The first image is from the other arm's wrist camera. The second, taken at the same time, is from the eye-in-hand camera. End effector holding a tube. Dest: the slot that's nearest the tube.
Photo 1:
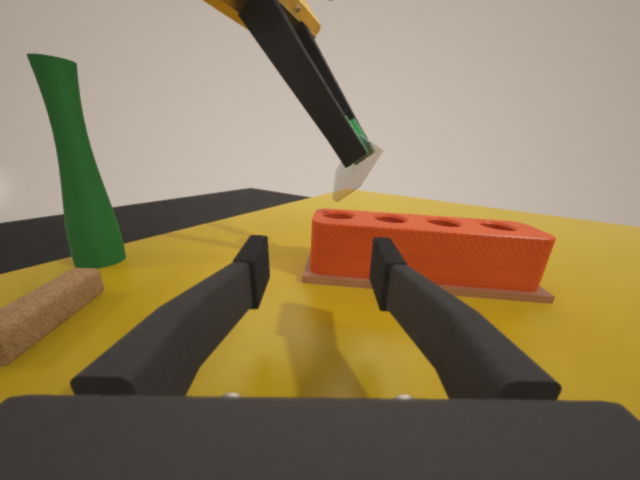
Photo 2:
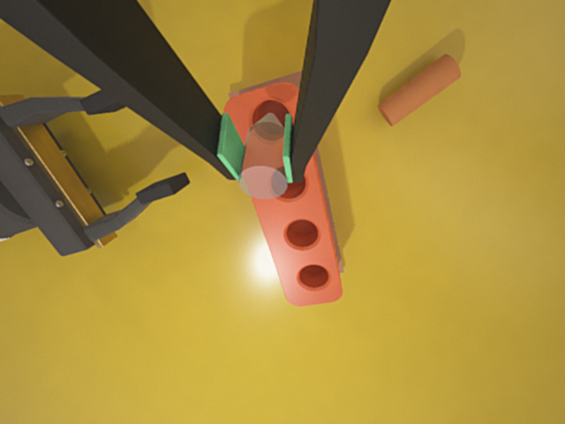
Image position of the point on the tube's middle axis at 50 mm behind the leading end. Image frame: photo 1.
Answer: (369, 144)

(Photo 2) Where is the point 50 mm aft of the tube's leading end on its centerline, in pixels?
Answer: (263, 180)

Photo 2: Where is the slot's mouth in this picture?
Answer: (271, 121)

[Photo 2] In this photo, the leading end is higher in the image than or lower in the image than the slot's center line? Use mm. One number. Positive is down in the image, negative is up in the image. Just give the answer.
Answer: -3.7

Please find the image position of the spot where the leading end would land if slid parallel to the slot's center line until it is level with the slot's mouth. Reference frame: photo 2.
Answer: (273, 115)

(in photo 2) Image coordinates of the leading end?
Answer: (270, 117)

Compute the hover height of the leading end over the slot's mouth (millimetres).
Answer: 11.4 mm

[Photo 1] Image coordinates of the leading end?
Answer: (335, 200)

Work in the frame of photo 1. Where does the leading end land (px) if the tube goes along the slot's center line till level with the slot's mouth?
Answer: (334, 213)

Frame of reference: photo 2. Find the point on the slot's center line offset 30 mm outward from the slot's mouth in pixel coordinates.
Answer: (263, 129)

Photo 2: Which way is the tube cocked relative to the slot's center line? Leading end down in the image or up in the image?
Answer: Up

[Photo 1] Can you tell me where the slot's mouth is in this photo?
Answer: (338, 214)

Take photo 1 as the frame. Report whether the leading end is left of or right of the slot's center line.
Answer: Left

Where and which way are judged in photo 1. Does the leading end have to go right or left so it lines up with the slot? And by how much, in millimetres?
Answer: Right, 3.2 mm

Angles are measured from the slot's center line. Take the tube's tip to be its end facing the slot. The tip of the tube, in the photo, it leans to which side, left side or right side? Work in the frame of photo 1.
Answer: left

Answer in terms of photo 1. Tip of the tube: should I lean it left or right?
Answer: Right.
